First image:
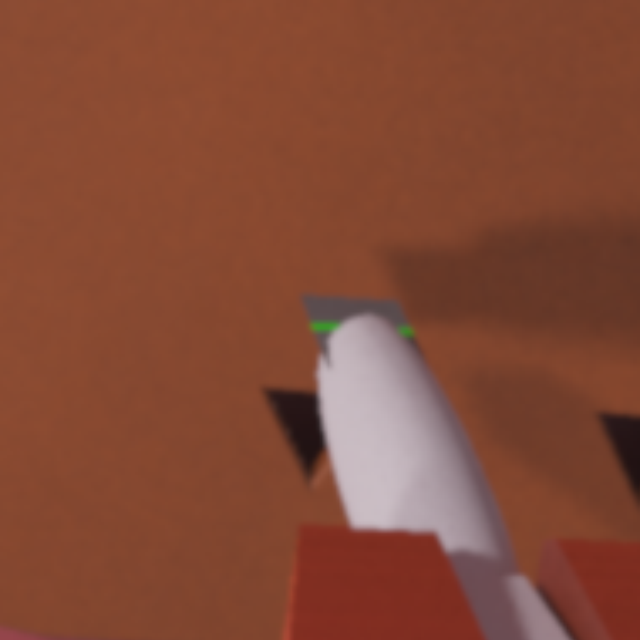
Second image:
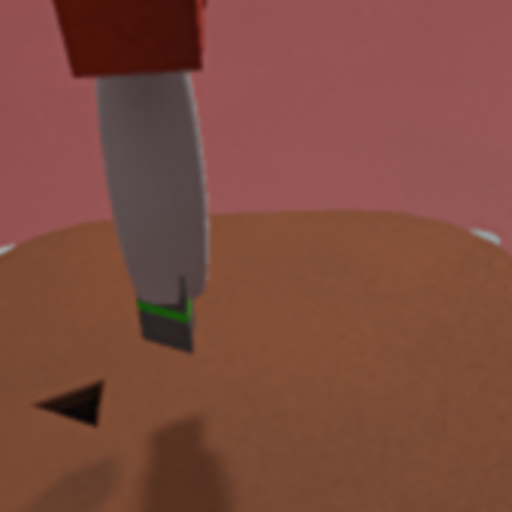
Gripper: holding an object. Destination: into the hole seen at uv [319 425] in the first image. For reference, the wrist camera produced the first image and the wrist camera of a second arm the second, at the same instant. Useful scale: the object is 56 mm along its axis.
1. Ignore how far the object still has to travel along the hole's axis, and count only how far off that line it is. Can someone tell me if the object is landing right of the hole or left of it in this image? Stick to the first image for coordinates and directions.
It's landing right of it.
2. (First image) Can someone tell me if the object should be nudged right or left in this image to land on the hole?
It should be nudged left.
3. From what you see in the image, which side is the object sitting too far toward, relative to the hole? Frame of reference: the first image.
The right
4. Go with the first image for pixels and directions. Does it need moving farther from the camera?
Yes.
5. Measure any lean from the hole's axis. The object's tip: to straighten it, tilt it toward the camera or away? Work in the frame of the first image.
Away, by 2°.
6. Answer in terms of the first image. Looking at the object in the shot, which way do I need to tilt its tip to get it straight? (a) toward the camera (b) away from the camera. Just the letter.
b
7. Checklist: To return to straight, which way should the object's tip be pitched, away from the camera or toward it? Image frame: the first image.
The tip should be pitched 2° away from the camera.
